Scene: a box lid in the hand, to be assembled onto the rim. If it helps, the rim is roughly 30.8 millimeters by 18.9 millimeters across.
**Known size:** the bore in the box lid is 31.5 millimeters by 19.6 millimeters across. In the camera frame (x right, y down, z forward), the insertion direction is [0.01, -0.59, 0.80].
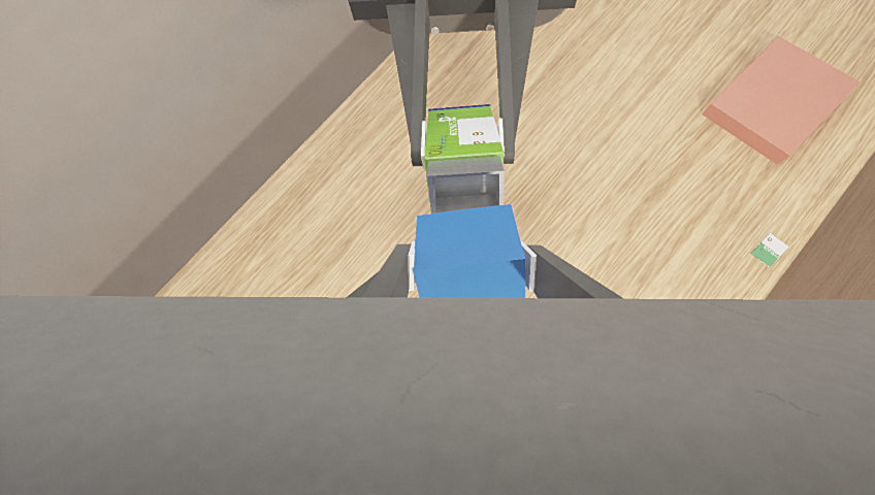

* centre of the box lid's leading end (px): (466, 233)
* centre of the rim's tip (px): (466, 194)
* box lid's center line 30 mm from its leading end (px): (471, 289)
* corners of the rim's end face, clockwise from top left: (427, 176), (504, 170), (503, 211), (431, 216)
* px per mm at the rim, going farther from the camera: 2.1
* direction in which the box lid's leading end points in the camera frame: [0.00, -0.62, 0.78]
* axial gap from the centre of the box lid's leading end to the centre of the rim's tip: 2.1 cm
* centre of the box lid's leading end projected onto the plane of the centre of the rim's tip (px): (464, 205)
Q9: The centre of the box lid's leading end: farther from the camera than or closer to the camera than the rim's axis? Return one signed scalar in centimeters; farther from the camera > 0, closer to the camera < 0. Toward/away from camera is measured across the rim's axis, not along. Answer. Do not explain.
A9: 0.5
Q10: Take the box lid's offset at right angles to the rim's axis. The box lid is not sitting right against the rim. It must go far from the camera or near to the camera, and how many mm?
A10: Near to the camera, by 5 mm.
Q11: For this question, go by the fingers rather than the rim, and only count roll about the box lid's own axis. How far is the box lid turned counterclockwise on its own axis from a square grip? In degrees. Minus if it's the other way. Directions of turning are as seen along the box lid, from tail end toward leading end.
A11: 9
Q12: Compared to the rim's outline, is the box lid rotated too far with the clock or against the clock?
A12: against
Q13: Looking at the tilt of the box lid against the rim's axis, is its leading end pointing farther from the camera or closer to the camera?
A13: closer
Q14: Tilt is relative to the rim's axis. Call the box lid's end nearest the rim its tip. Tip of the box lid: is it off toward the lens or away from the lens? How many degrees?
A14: Toward the lens, 2°
